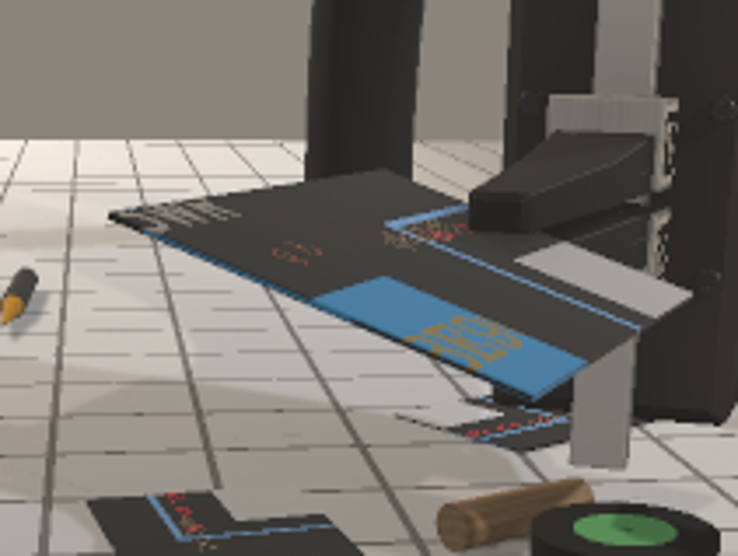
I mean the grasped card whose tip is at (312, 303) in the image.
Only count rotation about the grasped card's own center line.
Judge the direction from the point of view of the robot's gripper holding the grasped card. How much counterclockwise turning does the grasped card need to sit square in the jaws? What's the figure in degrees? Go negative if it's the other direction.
-17
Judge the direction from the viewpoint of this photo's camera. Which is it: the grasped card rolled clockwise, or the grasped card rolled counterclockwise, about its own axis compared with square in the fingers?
clockwise
